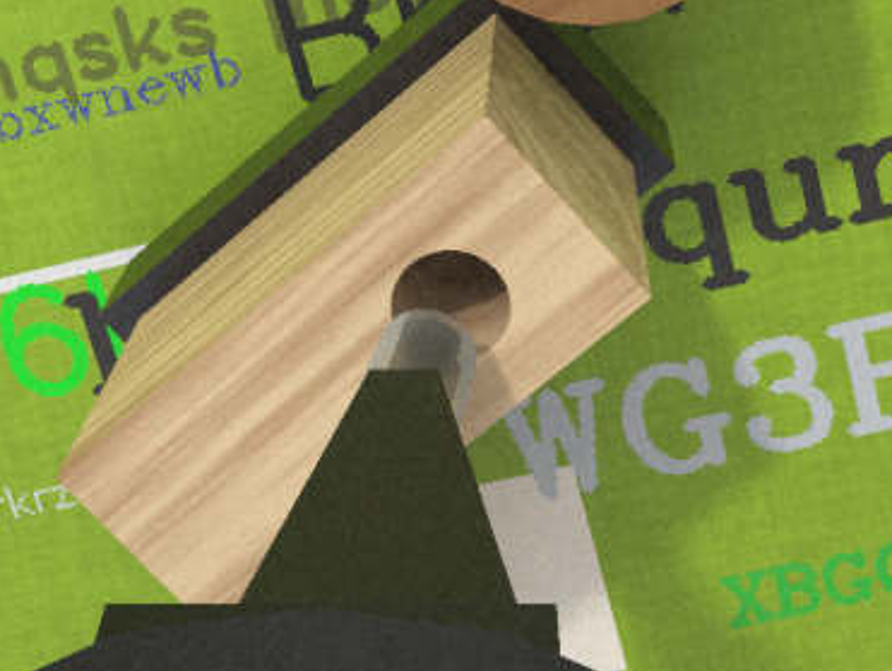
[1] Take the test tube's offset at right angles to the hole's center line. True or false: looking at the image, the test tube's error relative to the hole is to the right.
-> False

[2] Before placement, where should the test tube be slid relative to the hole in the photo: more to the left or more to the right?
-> It should be slid more to the right.

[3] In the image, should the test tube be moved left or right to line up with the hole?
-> Right

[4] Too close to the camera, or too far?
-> Too far.

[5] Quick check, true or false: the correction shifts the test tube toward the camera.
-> True
